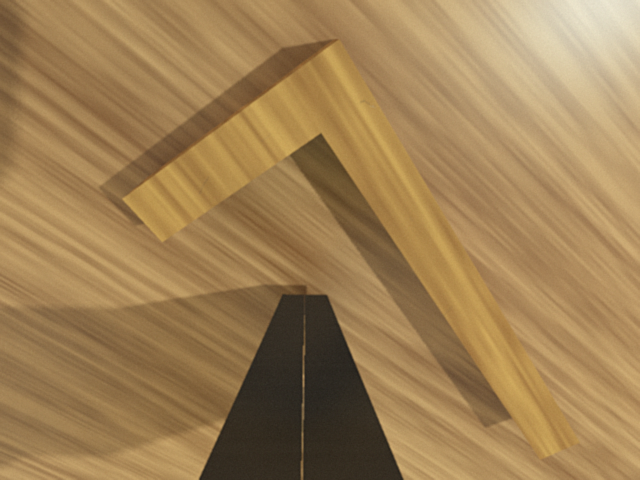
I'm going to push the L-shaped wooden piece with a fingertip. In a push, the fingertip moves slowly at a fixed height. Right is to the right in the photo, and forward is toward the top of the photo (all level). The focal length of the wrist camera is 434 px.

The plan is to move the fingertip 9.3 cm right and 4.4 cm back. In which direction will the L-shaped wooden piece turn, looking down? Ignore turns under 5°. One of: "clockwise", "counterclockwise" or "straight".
counterclockwise

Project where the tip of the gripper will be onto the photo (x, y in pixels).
[566, 415]

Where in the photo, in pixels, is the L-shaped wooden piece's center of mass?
[402, 253]

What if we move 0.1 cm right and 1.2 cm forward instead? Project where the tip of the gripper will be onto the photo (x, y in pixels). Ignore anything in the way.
[308, 282]

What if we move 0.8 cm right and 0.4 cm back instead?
[330, 327]

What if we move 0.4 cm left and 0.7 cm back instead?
[293, 334]
